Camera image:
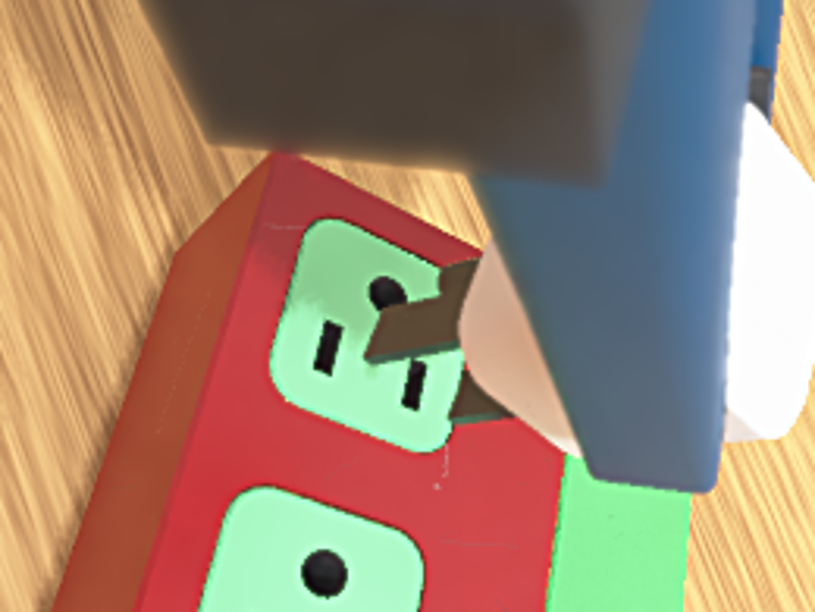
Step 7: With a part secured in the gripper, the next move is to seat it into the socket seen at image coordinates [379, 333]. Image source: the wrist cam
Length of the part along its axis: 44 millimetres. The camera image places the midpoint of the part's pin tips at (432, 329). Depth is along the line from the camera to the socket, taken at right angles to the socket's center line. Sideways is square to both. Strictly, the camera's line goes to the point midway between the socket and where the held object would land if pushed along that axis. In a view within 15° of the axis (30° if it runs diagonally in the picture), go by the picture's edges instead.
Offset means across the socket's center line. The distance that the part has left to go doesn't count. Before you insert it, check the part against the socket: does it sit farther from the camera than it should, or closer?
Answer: Closer
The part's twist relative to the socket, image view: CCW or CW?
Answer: CW
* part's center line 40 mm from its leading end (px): (731, 269)
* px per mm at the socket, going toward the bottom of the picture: 7.6
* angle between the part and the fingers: 56°
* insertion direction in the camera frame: [-0.67, 0.34, 0.66]
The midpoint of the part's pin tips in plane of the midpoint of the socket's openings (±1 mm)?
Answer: no
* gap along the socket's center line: 26.1 mm
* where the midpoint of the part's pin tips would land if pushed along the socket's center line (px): (323, 405)
